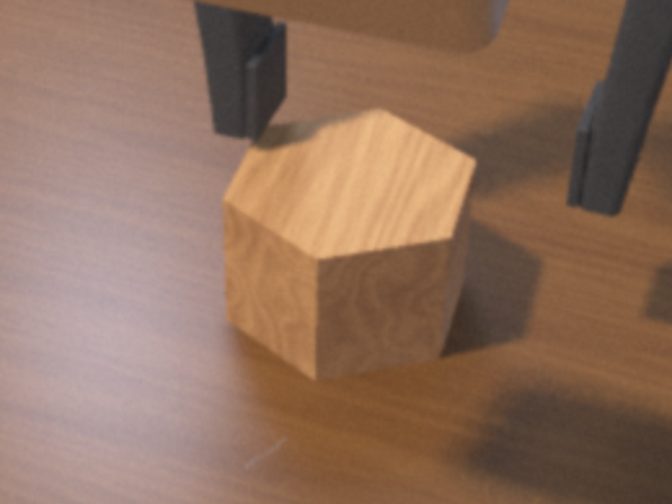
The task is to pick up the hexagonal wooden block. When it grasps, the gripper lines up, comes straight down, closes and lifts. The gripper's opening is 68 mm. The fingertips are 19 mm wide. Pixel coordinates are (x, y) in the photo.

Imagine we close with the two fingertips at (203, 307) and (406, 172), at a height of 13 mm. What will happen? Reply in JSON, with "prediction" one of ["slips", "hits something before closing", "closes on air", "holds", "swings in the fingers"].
{"prediction": "holds"}
